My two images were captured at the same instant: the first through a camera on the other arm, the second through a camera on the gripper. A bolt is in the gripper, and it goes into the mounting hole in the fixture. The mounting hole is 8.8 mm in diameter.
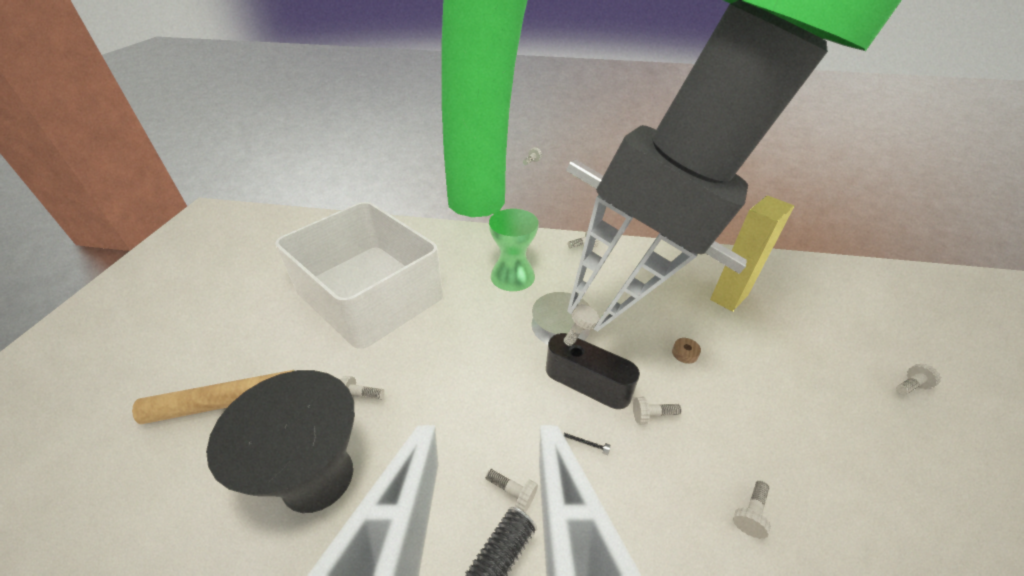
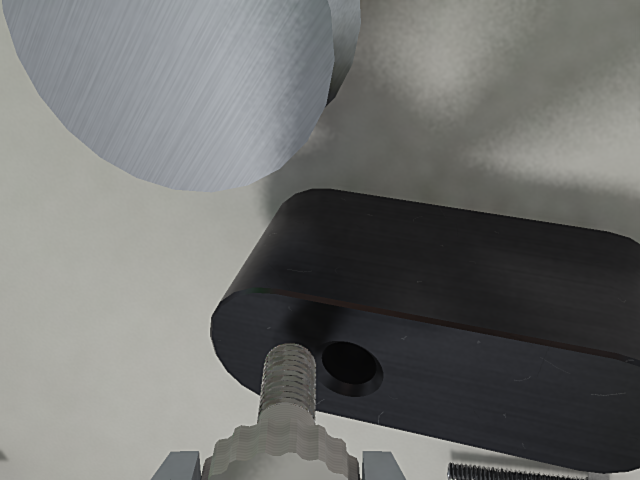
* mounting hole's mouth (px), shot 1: (576,350)
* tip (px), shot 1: (568,341)
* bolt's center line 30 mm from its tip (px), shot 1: (586,315)
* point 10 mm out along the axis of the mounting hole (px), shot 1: (578,342)
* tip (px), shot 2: (290,364)
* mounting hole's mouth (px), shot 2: (346,369)
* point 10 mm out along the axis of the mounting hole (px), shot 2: (329,417)
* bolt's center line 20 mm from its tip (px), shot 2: (284,452)
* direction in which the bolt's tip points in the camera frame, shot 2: [0.00, -0.40, 0.92]
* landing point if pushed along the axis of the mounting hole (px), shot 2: (296,349)
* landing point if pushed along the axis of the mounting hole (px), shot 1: (568,344)

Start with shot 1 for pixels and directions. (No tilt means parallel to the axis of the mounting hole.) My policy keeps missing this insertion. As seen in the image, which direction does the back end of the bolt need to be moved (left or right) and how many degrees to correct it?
Left, 19 degrees

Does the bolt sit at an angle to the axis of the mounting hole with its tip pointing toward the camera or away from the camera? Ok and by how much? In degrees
toward, 6°

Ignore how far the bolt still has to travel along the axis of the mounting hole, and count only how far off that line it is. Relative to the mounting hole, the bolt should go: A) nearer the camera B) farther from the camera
A

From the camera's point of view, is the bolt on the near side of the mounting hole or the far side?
The far side.

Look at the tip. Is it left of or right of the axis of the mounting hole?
left
